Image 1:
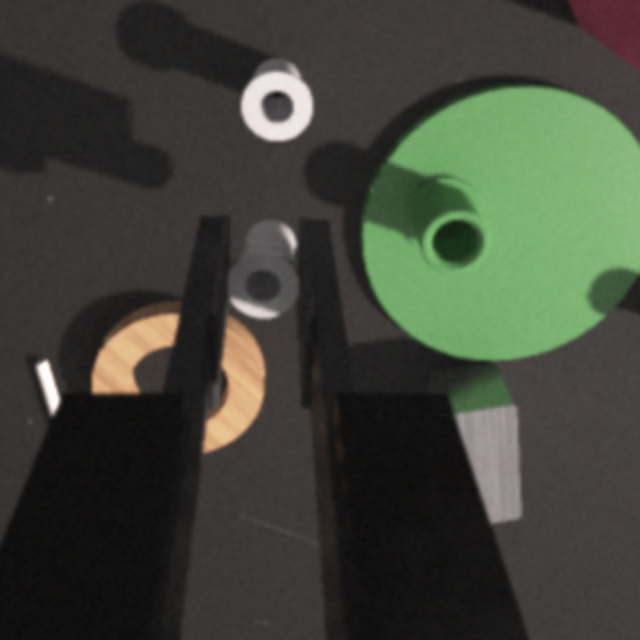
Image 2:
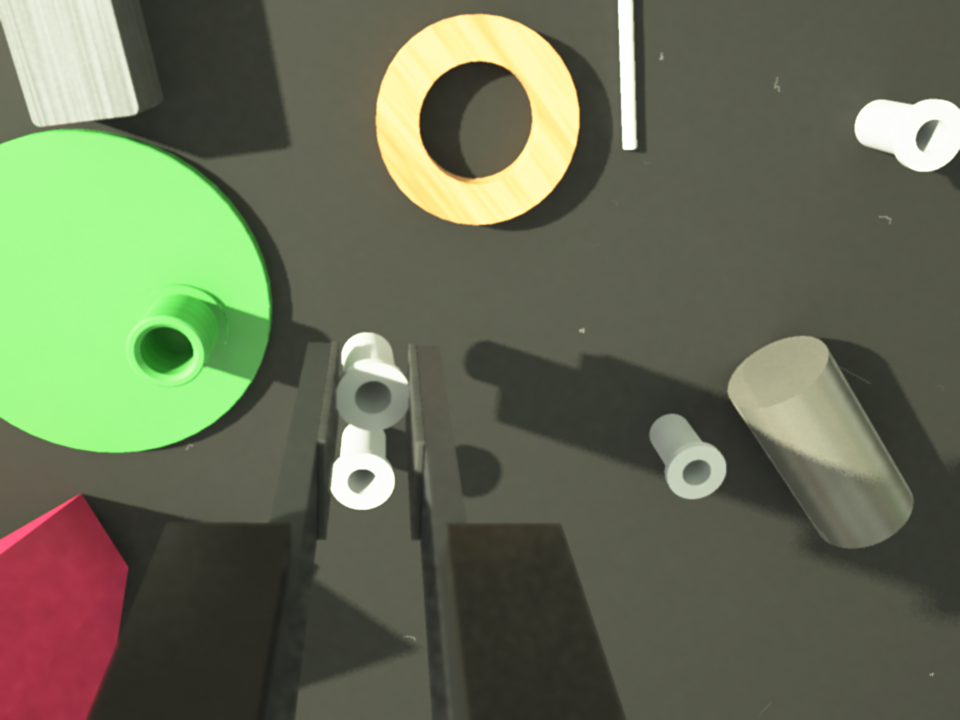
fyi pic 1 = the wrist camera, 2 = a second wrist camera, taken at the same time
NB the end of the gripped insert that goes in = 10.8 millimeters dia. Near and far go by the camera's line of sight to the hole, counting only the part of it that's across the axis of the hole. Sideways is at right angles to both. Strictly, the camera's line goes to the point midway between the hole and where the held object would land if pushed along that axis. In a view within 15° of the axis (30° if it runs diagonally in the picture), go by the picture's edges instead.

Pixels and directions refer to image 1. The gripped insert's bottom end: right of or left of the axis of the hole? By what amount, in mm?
41 mm left
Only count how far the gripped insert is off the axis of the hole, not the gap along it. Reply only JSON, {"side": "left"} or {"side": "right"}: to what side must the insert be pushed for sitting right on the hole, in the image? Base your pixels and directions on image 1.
{"side": "right"}
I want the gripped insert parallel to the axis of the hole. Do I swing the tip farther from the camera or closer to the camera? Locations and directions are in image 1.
Closer
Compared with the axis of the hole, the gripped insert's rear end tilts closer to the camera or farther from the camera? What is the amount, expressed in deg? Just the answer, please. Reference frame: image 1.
1.6° closer
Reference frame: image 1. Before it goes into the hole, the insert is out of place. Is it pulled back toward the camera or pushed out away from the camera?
Pulled back
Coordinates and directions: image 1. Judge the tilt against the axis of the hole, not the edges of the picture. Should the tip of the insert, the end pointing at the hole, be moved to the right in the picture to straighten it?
No
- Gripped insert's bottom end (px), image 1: (270,242)
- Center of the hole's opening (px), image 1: (455,243)
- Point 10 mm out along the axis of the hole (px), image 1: (464,262)
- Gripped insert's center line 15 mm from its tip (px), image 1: (265,272)
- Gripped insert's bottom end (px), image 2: (367,355)
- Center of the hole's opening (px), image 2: (165,353)
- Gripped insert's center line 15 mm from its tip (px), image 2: (371,384)
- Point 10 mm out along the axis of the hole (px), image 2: (154,371)
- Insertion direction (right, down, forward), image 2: [-0.10, -0.38, 0.92]
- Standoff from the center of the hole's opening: 1 mm
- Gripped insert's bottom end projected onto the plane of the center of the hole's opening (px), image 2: (367,355)
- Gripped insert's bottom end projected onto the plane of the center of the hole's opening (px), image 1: (270,241)
